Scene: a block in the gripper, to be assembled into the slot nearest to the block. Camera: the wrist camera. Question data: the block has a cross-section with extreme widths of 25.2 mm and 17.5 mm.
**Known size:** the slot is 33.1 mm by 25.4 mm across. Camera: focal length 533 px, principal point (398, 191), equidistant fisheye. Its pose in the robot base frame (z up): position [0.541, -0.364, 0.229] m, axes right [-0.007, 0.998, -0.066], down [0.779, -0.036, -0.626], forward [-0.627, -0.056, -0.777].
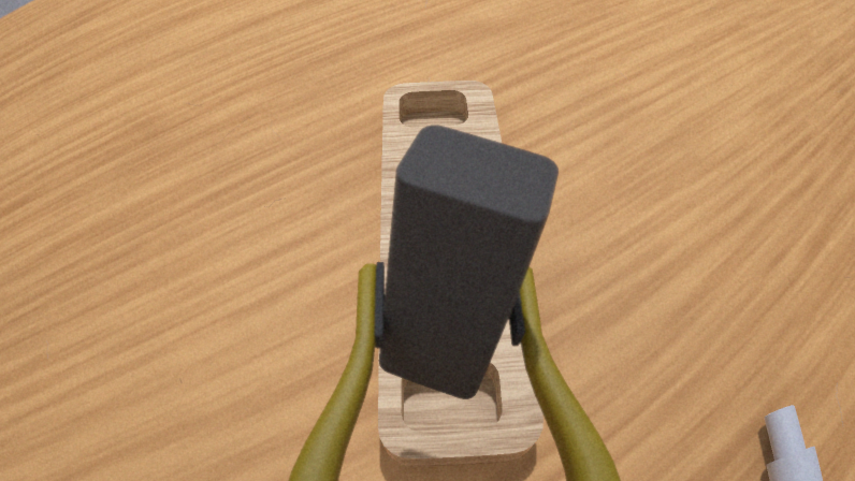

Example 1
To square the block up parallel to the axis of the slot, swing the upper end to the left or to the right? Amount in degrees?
7° left
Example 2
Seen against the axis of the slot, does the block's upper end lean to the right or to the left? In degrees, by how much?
7° right
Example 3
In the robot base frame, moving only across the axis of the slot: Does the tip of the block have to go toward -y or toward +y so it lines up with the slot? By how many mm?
5.1 mm +y
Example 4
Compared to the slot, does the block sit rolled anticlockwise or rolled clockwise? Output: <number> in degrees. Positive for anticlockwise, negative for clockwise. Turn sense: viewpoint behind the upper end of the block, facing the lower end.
-21
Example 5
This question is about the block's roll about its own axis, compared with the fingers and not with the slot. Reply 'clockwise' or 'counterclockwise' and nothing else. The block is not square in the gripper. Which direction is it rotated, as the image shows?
clockwise
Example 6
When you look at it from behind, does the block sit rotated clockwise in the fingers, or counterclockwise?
clockwise
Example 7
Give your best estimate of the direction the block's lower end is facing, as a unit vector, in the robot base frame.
[0.16, -0.14, -0.98]
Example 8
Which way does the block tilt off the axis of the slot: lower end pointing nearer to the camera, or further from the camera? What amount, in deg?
9° nearer
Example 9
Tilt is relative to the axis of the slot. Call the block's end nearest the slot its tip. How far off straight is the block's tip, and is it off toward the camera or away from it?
9°, toward the camera
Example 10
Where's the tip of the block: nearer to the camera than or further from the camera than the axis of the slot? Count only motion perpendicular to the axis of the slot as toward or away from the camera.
nearer
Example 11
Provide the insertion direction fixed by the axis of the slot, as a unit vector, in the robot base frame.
[0.00, 0.00, -1.00]
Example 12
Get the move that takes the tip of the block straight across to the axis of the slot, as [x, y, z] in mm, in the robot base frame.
[-4.5, 5.1, 0.0]
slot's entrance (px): (451, 395)
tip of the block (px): (435, 357)
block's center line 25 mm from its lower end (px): (450, 298)
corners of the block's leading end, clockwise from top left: (400, 314), (492, 345), (473, 403), (374, 368)
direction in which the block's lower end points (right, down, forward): [-0.07, 0.74, 0.67]
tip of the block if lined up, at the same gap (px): (455, 340)
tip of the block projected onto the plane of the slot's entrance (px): (436, 408)
